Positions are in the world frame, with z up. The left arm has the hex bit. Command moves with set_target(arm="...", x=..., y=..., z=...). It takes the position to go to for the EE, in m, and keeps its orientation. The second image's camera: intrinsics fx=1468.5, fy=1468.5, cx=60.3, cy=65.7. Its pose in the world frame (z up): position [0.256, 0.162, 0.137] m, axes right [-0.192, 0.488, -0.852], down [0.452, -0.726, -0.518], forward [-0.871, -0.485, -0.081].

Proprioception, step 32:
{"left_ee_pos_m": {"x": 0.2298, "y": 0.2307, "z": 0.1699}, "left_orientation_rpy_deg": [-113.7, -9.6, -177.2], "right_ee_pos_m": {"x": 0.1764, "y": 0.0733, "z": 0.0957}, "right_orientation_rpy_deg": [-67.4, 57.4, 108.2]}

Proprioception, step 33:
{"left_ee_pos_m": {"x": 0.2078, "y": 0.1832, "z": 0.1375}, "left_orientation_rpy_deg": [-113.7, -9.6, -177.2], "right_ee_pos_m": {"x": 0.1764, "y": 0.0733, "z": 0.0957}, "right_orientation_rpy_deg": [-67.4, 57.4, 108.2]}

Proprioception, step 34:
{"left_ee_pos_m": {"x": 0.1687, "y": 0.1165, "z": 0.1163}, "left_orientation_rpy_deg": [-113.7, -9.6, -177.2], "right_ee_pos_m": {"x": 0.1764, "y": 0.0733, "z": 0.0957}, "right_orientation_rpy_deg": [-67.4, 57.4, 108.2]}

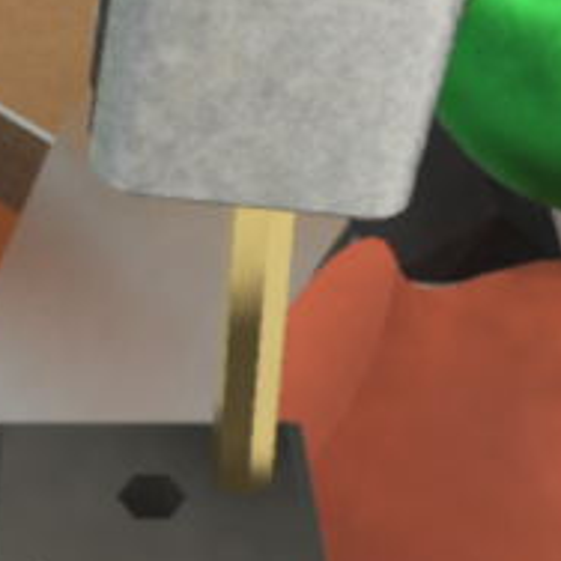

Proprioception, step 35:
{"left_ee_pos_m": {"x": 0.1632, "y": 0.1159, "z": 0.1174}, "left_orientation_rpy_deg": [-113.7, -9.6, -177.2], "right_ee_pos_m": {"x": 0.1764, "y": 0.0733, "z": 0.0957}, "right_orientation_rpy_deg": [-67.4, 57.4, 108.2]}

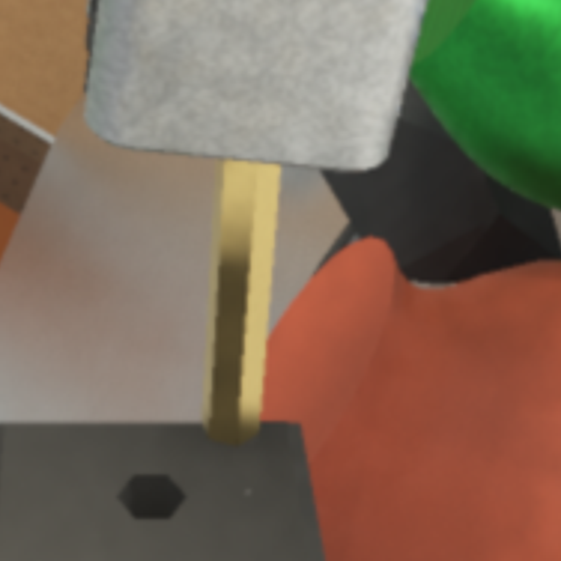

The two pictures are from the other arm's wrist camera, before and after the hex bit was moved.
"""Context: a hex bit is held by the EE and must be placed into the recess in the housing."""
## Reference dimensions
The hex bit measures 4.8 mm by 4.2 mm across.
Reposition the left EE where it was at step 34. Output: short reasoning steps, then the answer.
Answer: Now at {"x": 0.1632, "y": 0.1159, "z": 0.1174}
Move by {"x": 0.0055, "y": 0.0006, "z": -0.0011}
x: 0.1632 + 0.0055 = 0.1687
y: 0.1159 + 0.0006 = 0.1165
z: 0.1174 - 0.0011 = 0.1163
So: set_target(arm="left", x=0.1687, y=0.1165, z=0.1163)

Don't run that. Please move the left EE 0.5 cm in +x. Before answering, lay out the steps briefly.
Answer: Now at {"x": 0.1632, "y": 0.1159, "z": 0.1174}
Move by {"x": 0.0050, "y": 0.0000, "z": 0.0000}
x: 0.1632 + 0.0050 = 0.1682
y: 0.1159 + 0.0000 = 0.1159
z: 0.1174 + 0.0000 = 0.1174
So: set_target(arm="left", x=0.1682, y=0.1159, z=0.1174)
